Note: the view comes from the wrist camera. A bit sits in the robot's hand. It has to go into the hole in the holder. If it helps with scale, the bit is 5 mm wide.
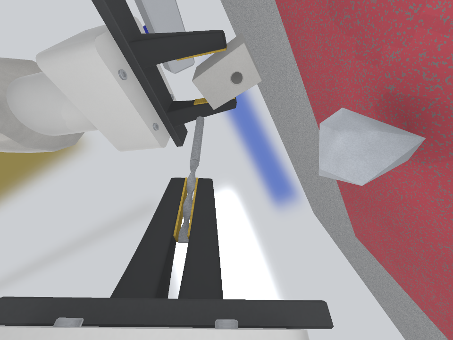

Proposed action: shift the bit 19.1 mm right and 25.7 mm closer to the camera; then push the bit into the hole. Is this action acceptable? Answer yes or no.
No. Tilt the bit's rear end 8 degrees closer to the camera, pivoting on its leading end. Then make that move, and push it straight in.
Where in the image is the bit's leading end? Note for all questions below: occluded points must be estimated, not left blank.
(200, 119)
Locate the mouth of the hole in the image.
(236, 78)
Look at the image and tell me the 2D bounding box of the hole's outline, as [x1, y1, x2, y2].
[231, 72, 242, 84]
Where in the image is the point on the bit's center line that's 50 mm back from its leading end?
(190, 189)
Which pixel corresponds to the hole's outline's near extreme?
(237, 72)
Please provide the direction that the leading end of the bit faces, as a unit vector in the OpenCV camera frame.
[0.01, -0.84, 0.55]
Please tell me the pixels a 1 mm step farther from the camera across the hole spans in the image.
1.9
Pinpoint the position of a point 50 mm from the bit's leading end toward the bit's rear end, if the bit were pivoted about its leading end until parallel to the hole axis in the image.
(188, 181)
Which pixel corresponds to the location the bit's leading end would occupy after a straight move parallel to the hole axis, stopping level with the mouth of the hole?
(201, 116)
